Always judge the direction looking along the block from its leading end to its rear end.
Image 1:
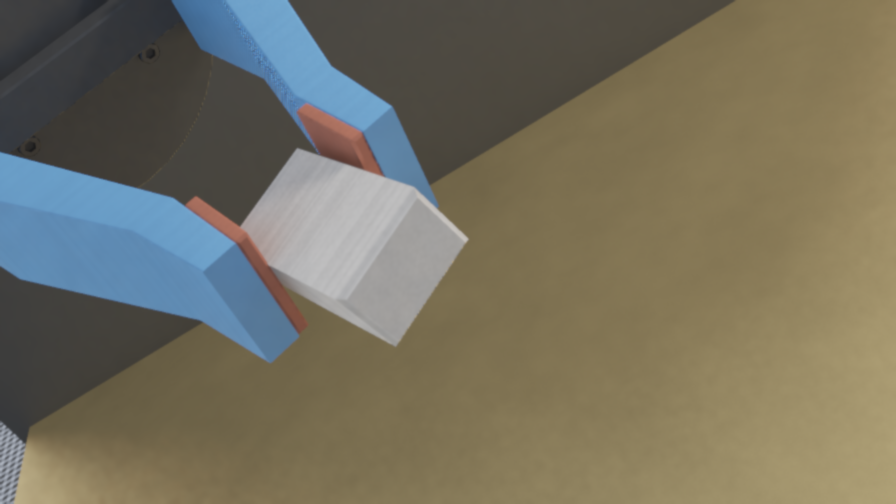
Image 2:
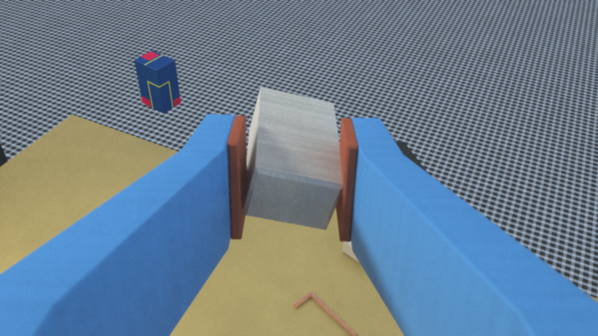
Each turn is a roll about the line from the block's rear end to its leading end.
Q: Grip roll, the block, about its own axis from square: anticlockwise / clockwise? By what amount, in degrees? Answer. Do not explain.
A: anticlockwise, 14°
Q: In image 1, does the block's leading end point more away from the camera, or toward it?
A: toward
